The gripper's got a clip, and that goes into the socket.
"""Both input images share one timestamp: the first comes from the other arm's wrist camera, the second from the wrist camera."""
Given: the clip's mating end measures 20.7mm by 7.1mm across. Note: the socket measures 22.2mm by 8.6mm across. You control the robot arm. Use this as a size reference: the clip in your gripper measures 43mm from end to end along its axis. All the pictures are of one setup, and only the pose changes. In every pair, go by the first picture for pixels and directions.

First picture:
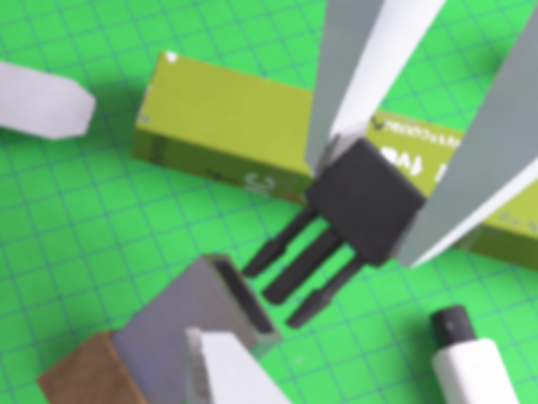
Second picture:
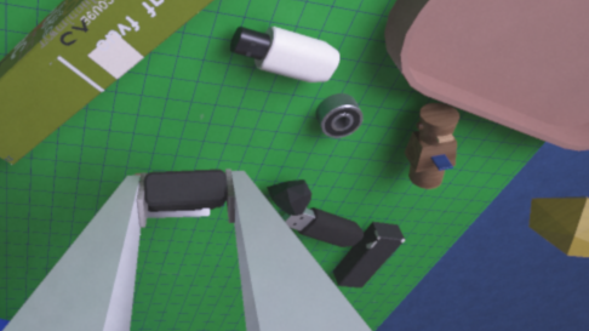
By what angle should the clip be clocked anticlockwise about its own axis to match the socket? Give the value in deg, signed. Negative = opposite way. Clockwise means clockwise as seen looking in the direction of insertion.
-1
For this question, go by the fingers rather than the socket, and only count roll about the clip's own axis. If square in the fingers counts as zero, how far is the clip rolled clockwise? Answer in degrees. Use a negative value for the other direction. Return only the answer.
0
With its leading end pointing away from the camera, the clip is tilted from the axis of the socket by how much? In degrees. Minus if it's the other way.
-13
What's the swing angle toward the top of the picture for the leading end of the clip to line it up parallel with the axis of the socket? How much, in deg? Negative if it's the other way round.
3
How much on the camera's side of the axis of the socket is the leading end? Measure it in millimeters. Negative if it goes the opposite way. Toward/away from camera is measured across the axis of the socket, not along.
1.5
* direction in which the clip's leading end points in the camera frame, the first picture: [-0.67, 0.70, 0.24]
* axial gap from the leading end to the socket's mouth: 5.0 mm

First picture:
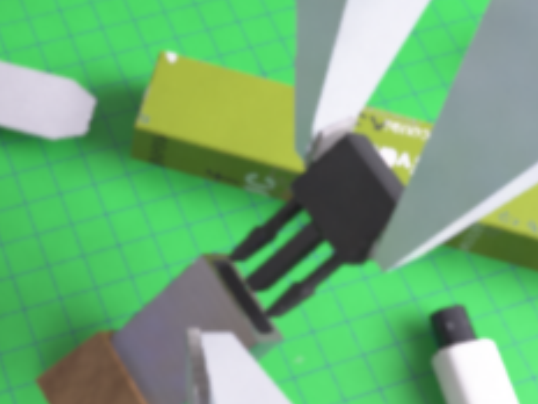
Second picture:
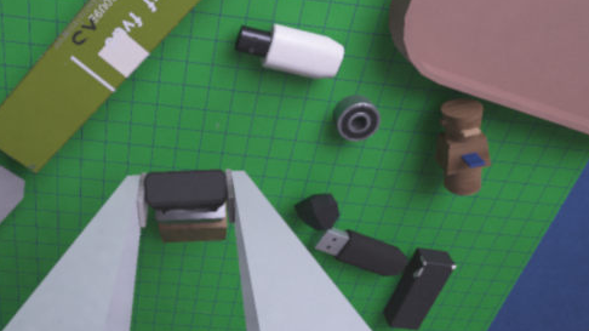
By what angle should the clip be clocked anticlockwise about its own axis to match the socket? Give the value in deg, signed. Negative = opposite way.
0
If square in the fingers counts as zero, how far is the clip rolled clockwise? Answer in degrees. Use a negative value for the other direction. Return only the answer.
0
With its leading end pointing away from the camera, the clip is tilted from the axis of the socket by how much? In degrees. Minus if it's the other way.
0
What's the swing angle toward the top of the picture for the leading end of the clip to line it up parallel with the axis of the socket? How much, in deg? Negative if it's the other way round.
0
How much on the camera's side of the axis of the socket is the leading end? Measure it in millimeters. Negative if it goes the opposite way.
0.0
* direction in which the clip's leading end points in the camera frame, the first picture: [-0.63, 0.62, 0.46]
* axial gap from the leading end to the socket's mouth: 4.0 mm
